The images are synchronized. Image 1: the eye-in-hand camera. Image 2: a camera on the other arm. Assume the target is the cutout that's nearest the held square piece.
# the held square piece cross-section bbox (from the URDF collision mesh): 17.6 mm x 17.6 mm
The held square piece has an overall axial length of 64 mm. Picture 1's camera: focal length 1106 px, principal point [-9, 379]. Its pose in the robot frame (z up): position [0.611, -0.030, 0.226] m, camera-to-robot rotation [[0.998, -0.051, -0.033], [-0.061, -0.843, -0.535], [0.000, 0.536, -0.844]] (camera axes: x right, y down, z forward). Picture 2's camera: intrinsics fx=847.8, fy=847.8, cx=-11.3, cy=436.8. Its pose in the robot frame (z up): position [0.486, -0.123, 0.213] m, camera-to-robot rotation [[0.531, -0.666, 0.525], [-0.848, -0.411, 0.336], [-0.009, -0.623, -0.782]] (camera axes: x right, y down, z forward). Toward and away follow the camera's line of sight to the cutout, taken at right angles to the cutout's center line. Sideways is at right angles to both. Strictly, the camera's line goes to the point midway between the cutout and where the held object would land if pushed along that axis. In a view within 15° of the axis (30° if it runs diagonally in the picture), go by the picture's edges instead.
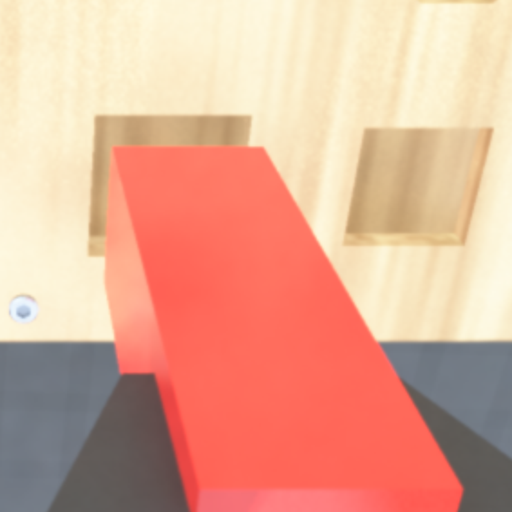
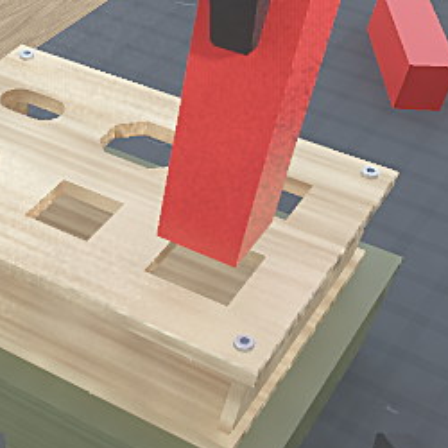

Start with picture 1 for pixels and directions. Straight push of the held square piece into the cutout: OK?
Yes. It's lined up and straight, so guide it straight in.
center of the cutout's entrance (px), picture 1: [166, 188]
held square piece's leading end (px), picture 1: [180, 216]
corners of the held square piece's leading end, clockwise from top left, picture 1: [111, 146], [263, 146], [244, 281], [103, 281]
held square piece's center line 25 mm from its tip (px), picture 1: [216, 318]
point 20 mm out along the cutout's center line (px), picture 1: [190, 258]
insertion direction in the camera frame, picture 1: [0.00, -0.54, 0.84]
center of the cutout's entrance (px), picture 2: [205, 263]
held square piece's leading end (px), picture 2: [214, 229]
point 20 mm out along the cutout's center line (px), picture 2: [225, 183]
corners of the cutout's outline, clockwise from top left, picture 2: [186, 224], [266, 256], [227, 306], [143, 270]
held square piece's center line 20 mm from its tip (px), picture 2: [235, 142]
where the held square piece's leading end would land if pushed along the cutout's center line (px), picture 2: [206, 262]
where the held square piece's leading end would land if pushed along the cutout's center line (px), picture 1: [170, 188]
